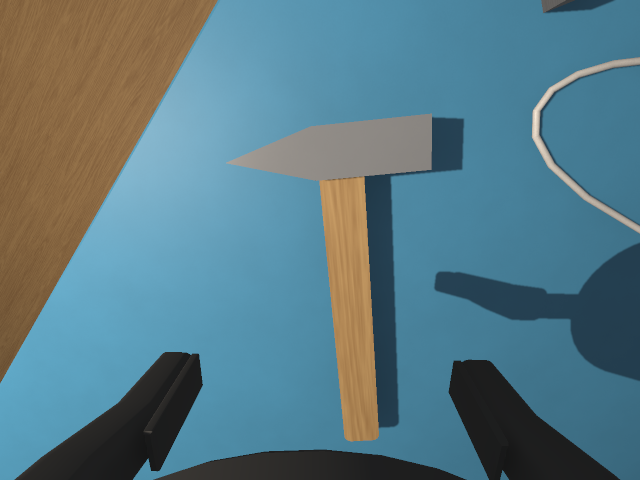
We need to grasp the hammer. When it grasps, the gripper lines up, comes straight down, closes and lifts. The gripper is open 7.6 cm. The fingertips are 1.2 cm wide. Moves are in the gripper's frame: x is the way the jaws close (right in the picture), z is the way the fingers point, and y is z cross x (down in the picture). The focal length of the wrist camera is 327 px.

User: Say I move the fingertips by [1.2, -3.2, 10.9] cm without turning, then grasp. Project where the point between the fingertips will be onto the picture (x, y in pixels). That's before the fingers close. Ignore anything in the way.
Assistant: [348, 200]

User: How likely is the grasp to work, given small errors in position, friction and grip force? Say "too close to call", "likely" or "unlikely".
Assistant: unlikely

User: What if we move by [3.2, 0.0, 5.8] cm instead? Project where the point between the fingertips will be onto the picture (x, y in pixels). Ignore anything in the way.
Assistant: [393, 289]

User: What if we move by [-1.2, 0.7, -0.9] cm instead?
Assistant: [281, 413]

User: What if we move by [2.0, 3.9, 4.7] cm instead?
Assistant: [367, 372]

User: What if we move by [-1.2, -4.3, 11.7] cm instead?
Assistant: [309, 179]
